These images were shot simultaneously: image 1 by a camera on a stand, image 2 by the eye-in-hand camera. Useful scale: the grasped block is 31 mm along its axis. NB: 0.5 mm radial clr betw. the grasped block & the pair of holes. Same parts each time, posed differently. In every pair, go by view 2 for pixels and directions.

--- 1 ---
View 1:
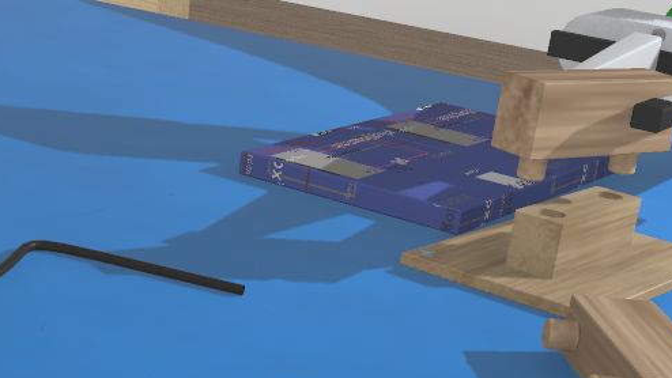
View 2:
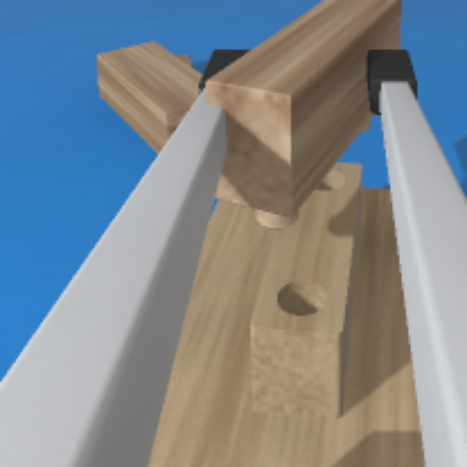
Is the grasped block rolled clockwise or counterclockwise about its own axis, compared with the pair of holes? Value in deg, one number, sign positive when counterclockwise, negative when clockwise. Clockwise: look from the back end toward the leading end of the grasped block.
-17
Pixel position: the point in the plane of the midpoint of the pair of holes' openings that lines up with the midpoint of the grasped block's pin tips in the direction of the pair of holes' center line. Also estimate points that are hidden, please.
(319, 210)
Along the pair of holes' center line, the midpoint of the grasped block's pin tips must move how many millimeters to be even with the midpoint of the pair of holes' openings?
10.3 mm

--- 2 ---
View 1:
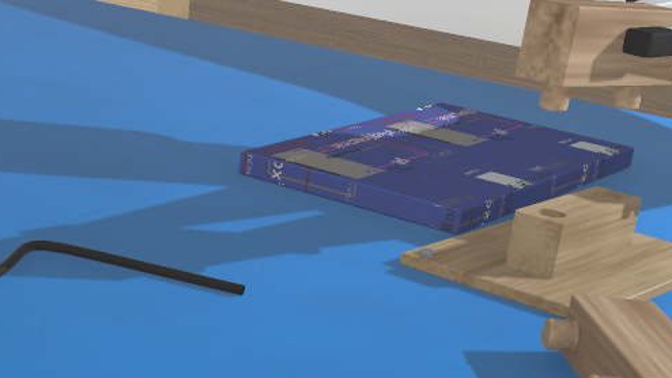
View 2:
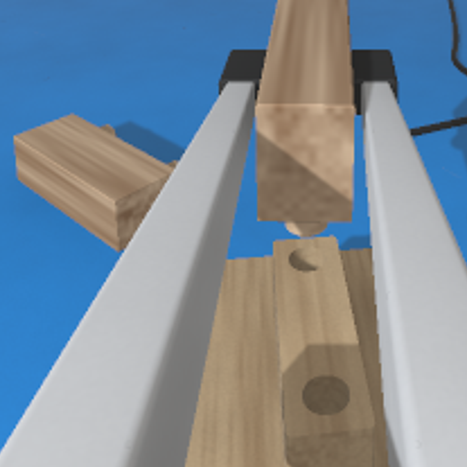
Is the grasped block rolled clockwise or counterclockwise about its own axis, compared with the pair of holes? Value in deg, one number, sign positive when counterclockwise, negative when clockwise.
-7
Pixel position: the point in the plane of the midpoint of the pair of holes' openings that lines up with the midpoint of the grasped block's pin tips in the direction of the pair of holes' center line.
(310, 291)
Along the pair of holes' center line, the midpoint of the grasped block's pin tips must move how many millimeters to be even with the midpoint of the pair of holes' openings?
31.2 mm

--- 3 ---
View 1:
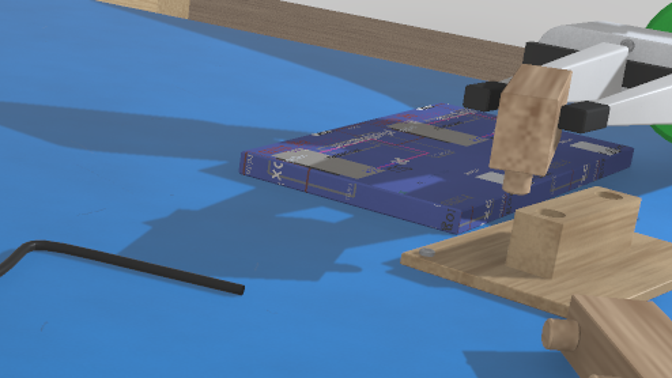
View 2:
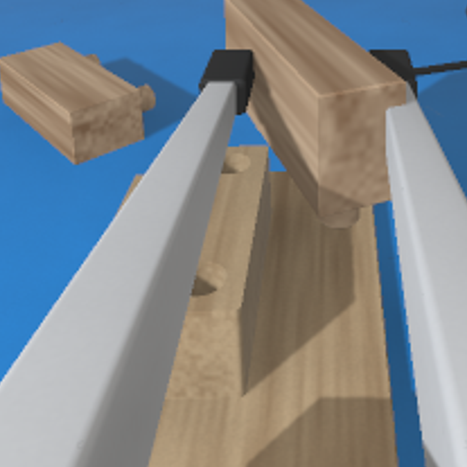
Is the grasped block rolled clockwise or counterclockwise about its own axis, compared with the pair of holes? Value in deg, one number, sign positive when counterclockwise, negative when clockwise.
23
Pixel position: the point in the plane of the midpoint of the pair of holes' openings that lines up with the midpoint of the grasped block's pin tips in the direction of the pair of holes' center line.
(302, 188)
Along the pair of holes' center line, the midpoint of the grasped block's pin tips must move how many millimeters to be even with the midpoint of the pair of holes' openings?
5.0 mm

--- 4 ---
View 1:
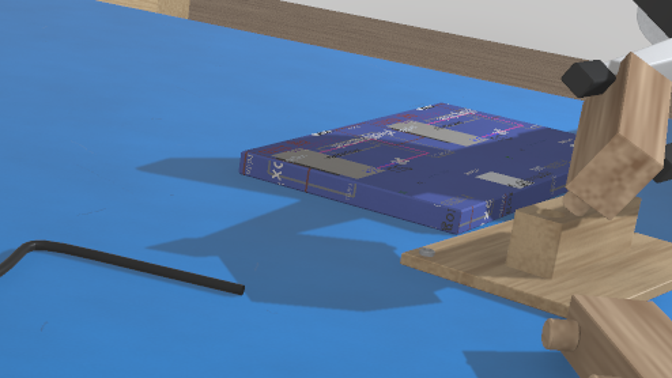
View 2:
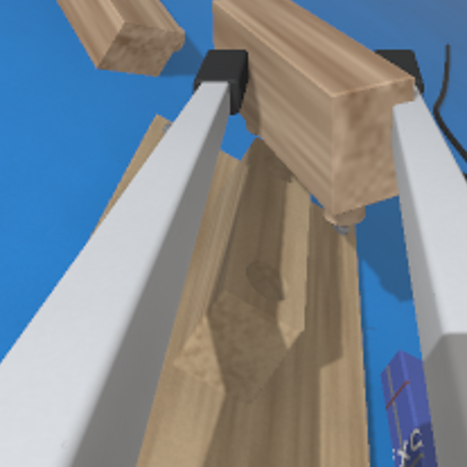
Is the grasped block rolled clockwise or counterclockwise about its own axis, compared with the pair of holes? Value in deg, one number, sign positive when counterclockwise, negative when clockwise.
28
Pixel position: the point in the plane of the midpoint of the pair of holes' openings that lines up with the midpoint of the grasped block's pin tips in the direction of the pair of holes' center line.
(277, 200)
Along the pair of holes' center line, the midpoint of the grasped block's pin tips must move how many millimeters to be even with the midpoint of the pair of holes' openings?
9.2 mm

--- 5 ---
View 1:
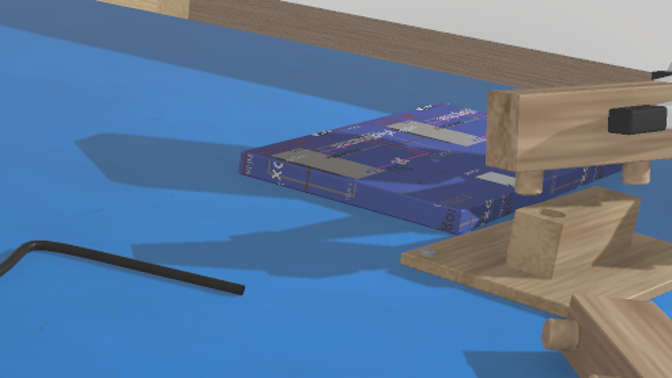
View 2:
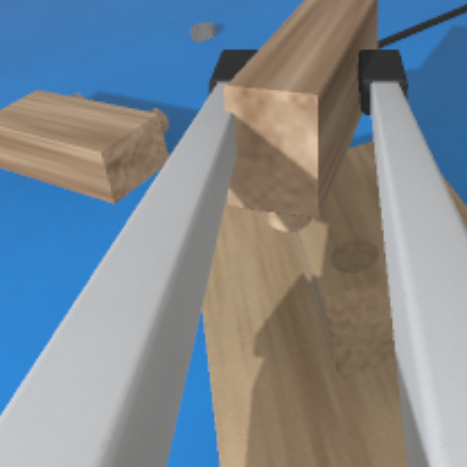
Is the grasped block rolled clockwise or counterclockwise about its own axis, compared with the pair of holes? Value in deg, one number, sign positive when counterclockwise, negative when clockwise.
-28
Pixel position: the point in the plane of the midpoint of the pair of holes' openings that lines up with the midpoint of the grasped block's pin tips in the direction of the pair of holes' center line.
(320, 191)
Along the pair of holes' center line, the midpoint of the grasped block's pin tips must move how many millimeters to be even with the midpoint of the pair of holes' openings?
5.8 mm

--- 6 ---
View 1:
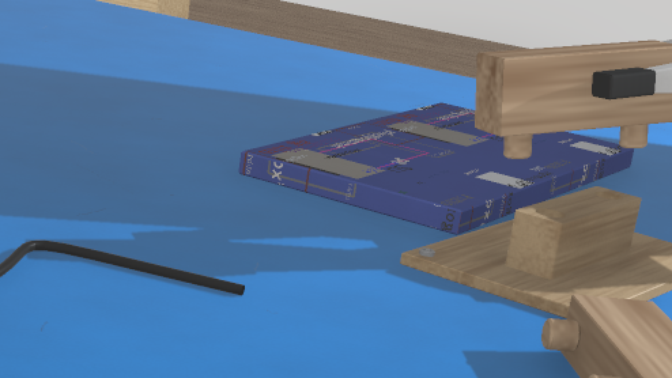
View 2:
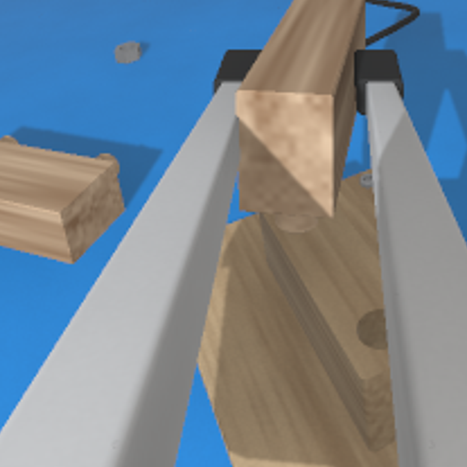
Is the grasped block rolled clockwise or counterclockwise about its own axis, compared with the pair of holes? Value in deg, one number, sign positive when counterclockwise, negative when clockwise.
-33
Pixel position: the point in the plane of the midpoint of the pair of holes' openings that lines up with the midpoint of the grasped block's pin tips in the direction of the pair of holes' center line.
(322, 234)
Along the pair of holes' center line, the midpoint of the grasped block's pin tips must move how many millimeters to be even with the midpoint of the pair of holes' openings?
17.6 mm
